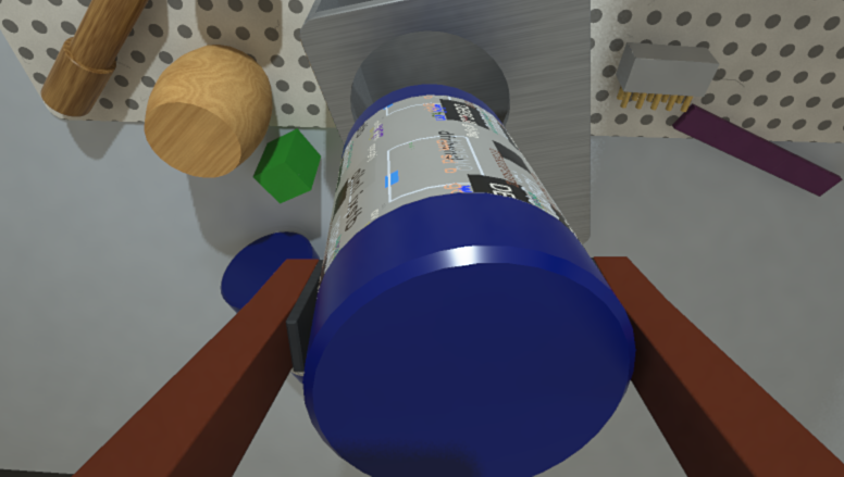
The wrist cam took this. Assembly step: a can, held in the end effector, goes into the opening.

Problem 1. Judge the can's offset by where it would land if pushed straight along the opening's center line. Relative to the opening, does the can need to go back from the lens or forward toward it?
Forward toward the lens, 2 mm.
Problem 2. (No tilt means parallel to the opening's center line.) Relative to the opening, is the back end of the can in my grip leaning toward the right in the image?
Yes
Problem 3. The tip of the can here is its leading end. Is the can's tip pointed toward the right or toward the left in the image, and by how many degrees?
Toward the left, 6°
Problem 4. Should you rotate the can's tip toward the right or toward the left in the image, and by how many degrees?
Toward the right, 6°
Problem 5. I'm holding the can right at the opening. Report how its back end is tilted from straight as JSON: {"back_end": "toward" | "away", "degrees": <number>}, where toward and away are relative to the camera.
{"back_end": "toward", "degrees": 16}
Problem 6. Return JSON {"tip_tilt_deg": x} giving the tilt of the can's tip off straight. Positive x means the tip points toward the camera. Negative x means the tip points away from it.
{"tip_tilt_deg": -16}
